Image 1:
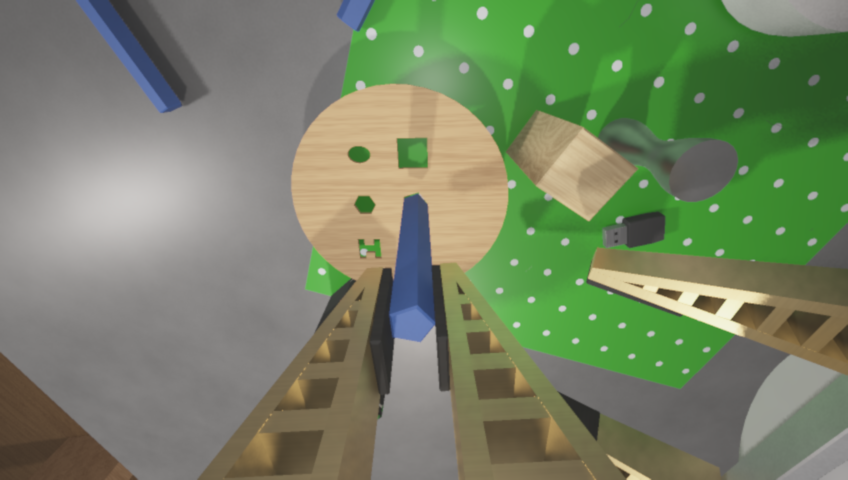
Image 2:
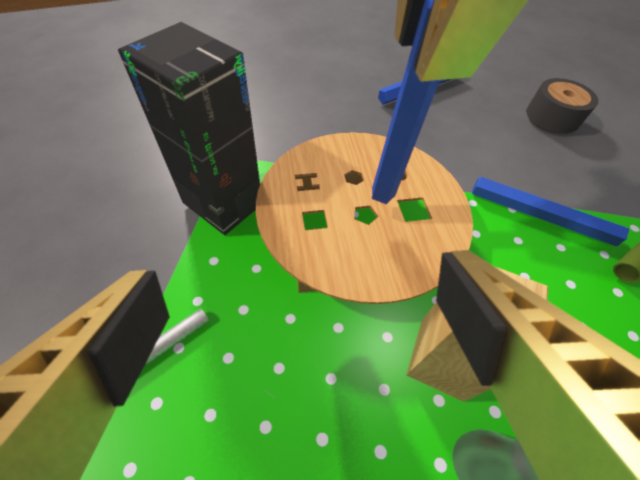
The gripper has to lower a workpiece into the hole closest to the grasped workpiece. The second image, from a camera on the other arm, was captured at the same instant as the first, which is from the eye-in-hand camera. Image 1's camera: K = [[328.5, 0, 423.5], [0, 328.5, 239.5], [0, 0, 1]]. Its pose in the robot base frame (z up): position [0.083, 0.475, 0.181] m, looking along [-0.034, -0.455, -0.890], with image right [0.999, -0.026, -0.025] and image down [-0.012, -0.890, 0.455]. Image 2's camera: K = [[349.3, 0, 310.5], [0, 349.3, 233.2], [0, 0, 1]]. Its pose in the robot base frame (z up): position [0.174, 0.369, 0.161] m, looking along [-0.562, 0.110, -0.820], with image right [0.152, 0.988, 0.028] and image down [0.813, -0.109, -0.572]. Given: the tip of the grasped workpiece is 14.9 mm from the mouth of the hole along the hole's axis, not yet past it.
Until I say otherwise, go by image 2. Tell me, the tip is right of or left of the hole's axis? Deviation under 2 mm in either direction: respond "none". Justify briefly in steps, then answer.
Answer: Tip at (382, 195), hole at (365, 214)
Gap along the axis ≈ 14.9 mm
Pushed straight in, it lands at (376, 215)
Its miss has a component of 10.7 px right
Scale that way ≈ 2.04 px/mm
Offset = 10.7 / 2.04 = 5.2 mm
So: Right
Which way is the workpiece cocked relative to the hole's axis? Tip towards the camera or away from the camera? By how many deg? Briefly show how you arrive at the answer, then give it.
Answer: If it were straight, the workpiece would be seen about 43° from end-on
It's seen about 41° from end-on
Its tail end leans 43 - 41 = 2° towards the camera, so its tip points away from the camera
So: Away, 2°
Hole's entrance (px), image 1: (414, 204)
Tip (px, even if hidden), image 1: (414, 205)
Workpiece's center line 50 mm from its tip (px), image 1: (413, 260)
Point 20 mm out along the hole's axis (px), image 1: (412, 220)
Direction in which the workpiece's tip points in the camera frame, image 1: [-0.01, -0.45, 0.89]
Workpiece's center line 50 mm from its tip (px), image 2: (413, 101)
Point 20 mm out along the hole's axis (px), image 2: (372, 186)
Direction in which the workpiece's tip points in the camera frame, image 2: [-0.04, 0.54, 0.84]
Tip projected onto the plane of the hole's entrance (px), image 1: (416, 194)
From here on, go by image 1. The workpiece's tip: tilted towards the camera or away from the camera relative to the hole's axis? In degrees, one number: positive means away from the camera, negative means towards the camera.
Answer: 1
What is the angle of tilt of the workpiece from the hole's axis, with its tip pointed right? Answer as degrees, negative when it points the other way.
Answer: -2
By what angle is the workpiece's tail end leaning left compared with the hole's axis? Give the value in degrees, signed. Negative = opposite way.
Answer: -2
